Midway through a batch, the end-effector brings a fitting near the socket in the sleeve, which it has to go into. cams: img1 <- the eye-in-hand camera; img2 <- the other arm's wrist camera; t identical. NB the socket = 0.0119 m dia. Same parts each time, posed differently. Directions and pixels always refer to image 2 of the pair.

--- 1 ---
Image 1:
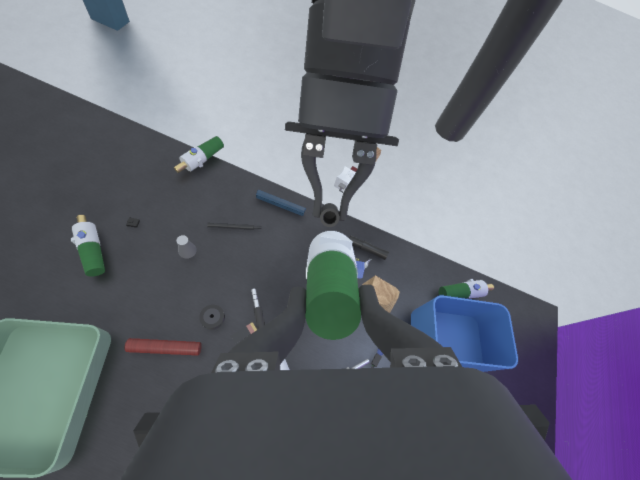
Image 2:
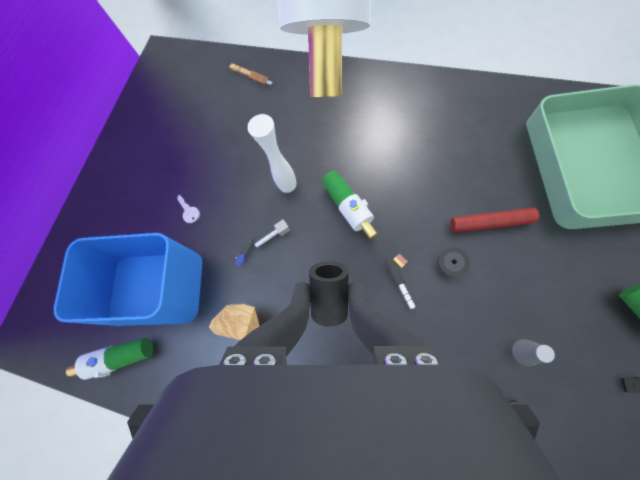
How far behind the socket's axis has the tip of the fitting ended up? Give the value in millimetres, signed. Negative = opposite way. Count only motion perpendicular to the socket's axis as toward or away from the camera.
0.0
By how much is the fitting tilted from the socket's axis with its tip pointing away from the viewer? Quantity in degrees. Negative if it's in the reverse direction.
0
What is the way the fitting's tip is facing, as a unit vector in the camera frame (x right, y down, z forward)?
[0.02, 0.89, 0.46]

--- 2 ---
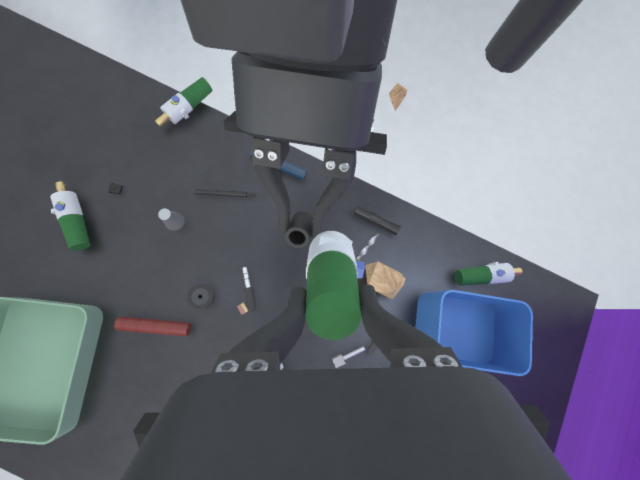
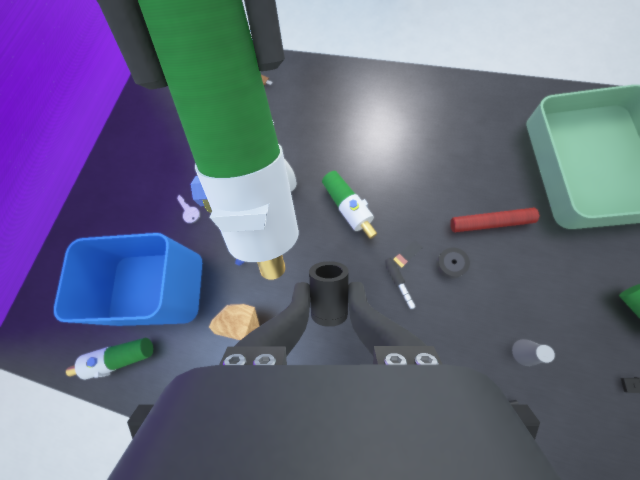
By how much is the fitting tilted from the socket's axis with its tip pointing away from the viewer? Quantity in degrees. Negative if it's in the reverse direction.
15
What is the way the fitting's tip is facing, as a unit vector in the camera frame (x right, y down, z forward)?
[0.11, 0.73, 0.67]
